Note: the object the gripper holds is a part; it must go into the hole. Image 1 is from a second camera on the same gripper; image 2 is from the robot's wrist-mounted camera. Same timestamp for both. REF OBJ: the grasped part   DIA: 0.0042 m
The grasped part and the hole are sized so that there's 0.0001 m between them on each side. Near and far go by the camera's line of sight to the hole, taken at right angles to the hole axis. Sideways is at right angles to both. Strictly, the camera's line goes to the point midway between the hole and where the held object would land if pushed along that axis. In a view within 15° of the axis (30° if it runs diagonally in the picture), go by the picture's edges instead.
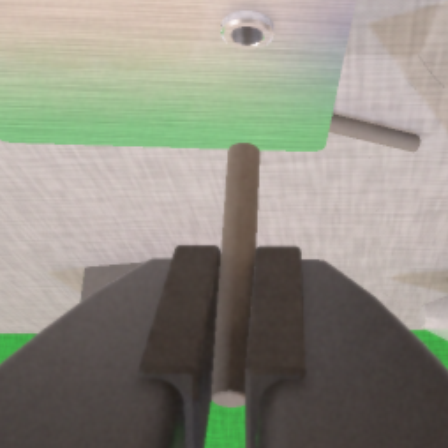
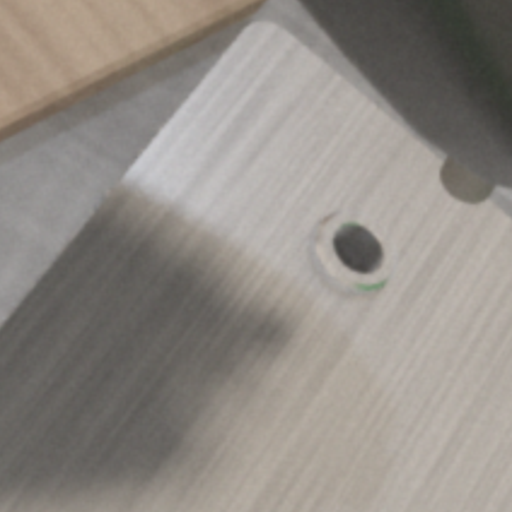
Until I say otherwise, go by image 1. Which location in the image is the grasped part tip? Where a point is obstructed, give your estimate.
(244, 151)
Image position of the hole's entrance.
(247, 36)
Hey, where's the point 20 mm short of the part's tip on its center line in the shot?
(236, 289)
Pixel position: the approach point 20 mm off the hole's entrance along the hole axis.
(242, 168)
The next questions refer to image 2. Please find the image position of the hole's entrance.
(359, 248)
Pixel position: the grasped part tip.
(465, 181)
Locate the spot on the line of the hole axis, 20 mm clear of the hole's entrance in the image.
(471, 157)
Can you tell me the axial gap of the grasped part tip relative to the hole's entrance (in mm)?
17.0 mm
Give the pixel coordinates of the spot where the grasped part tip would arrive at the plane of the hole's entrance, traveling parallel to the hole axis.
(370, 256)
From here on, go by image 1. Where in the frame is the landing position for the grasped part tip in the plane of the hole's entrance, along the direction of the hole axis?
(247, 41)
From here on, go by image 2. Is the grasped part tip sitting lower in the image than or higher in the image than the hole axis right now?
lower
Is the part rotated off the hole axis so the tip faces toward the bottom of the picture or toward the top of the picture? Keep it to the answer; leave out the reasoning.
down
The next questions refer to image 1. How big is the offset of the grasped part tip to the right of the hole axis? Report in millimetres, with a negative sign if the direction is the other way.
+0.1
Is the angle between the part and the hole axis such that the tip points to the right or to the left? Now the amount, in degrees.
right, 1 degree
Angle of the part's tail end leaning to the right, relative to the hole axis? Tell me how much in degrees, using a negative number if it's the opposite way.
-1
